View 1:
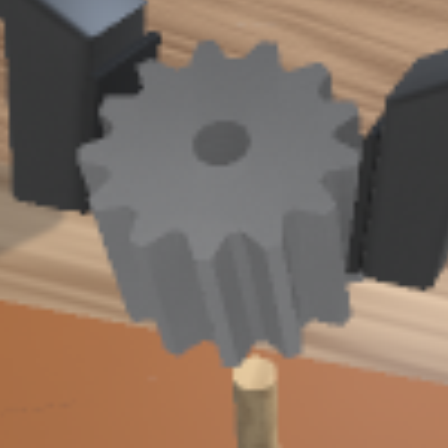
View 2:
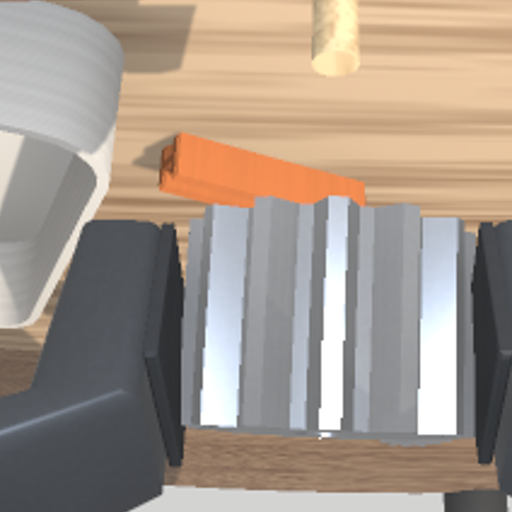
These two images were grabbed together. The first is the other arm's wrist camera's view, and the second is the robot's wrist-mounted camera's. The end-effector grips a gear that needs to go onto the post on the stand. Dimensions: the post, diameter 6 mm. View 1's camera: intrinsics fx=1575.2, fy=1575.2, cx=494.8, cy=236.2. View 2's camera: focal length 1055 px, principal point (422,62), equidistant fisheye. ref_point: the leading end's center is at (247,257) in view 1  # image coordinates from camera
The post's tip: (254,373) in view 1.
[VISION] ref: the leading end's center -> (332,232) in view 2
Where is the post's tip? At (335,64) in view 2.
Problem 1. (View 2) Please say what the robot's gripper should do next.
Swing the gear's back end 2.2° right and 10.0° toward the camera, pivoting on its leading end. Then guide it straight on.
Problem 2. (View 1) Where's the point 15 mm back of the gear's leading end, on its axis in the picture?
(230,185)
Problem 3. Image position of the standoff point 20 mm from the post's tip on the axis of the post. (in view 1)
(249,273)
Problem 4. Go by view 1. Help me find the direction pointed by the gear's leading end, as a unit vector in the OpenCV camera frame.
[0.00, 0.58, 0.81]
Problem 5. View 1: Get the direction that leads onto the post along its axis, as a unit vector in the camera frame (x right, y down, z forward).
[-0.08, 0.71, 0.70]
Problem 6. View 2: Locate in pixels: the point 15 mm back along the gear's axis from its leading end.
(327,362)
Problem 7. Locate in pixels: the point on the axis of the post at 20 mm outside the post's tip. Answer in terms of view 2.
(334,210)
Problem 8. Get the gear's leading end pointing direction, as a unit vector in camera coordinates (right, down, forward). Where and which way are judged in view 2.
[0.02, -0.93, 0.38]
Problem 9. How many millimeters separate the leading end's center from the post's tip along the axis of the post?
22.7 mm
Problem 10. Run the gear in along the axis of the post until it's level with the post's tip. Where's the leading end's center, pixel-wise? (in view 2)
(333,63)
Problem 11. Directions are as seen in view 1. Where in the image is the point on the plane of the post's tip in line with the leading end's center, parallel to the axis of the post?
(252,372)
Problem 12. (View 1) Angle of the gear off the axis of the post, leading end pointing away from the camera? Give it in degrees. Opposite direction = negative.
8.6
